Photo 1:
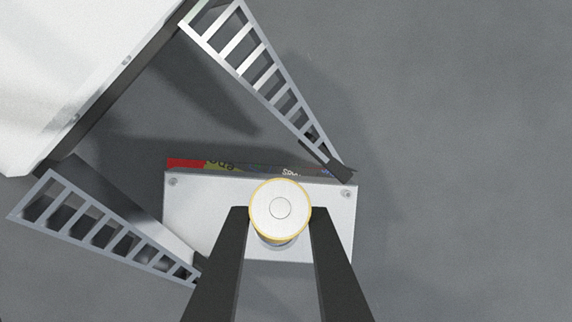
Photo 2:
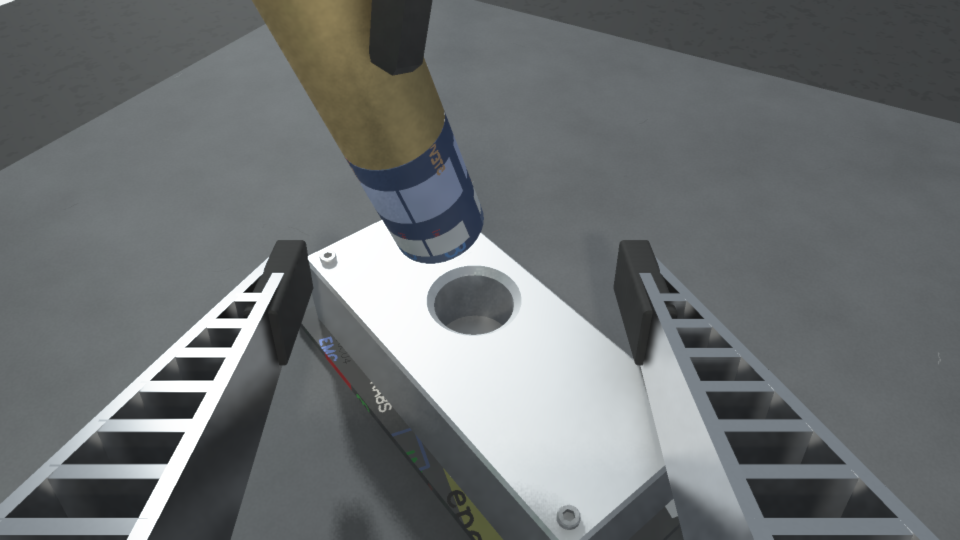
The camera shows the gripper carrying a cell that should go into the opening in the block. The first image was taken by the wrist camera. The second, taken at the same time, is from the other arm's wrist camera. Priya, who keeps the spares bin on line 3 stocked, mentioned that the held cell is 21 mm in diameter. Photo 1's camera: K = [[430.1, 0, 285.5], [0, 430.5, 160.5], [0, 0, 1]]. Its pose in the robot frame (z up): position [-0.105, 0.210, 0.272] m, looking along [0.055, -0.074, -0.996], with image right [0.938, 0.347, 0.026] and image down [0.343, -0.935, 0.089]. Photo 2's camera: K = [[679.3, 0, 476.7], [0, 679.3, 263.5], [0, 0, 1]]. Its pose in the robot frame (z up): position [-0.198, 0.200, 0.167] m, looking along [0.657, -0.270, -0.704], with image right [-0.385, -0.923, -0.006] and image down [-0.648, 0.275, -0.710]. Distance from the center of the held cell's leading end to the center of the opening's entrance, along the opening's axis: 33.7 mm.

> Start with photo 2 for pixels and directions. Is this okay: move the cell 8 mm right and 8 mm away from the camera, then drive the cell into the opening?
Not yet. Swing the cell's rear end 14 degrees right and 11 degrees away from the camera, pivoting on its tip. Then make that move, and push it straight in.
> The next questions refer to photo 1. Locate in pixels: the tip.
(275, 223)
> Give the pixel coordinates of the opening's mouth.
(277, 229)
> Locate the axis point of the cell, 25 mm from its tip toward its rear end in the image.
(277, 219)
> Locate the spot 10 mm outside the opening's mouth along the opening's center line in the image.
(277, 233)
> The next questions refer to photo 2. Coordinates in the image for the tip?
(439, 226)
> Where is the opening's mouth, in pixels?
(473, 298)
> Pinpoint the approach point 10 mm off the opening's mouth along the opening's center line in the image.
(473, 273)
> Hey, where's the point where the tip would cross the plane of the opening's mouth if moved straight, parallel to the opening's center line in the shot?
(445, 322)
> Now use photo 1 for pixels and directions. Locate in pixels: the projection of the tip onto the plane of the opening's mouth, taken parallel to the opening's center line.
(275, 209)
